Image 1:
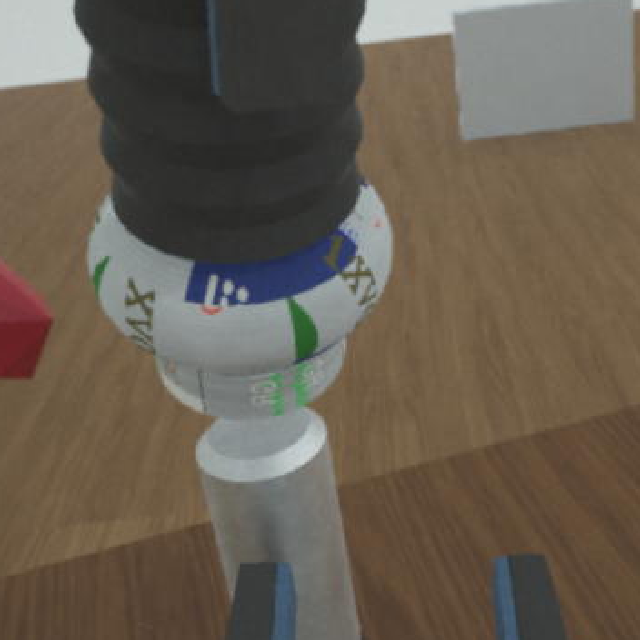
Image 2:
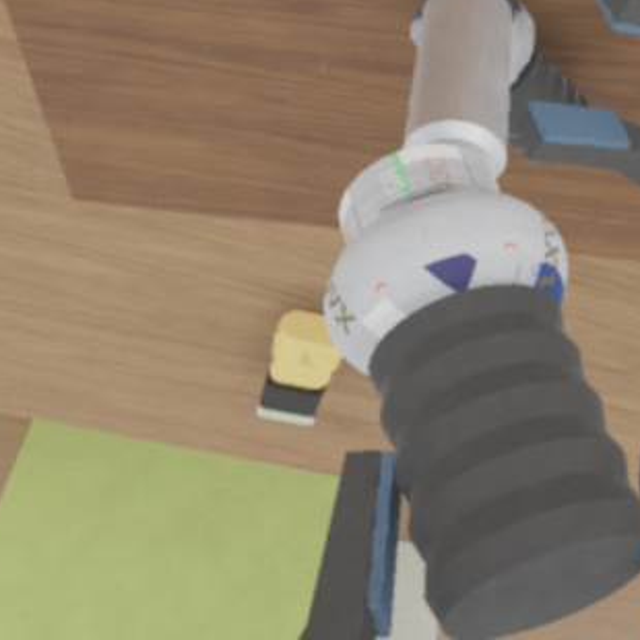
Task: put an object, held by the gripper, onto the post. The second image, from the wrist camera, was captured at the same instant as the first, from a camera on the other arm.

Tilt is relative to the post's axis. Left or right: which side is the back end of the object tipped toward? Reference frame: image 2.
Right
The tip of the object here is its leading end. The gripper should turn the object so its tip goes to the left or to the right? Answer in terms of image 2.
So the tip goes to the right.
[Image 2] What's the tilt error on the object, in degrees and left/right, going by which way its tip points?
20° left
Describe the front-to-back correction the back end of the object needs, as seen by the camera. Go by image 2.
Leaning away from the camera
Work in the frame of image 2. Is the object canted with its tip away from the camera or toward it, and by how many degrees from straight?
Tip away from the camera, 3°
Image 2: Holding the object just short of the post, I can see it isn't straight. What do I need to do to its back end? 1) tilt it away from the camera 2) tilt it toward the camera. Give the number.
1
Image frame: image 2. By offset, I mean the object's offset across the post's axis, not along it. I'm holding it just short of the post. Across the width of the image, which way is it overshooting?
To the left.
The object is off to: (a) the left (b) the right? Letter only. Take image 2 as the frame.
a
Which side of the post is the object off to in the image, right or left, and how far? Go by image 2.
Left, 5 mm
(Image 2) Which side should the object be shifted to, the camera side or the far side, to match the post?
The far side, 2 mm.
